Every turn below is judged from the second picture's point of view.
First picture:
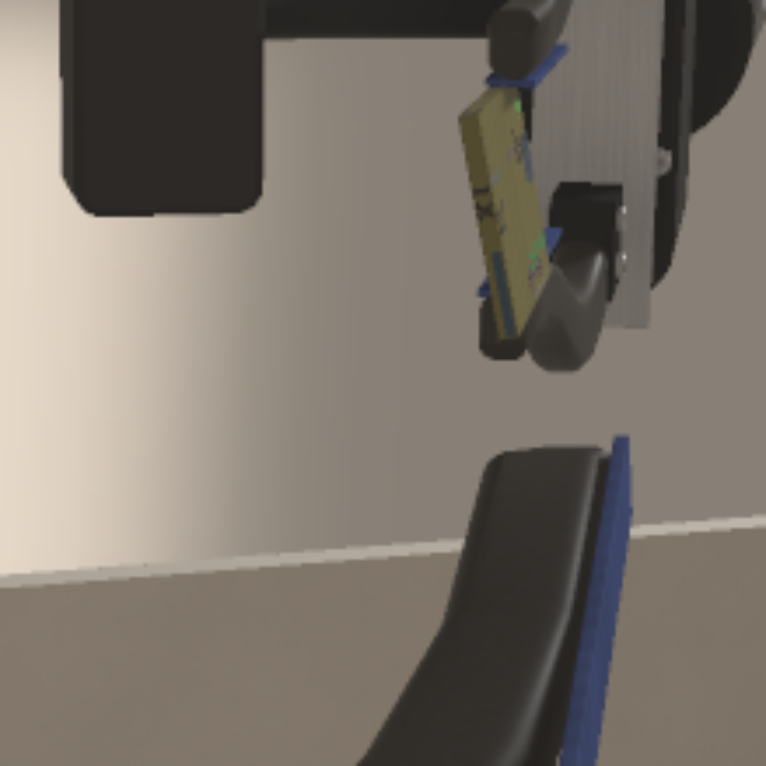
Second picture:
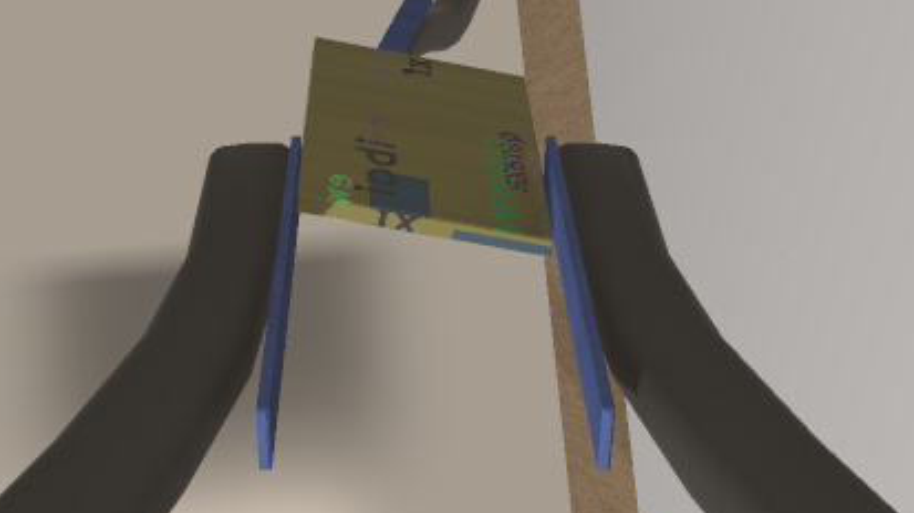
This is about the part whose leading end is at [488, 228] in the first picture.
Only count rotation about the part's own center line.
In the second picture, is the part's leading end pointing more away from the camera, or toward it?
away
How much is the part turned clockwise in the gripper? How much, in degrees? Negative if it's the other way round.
12
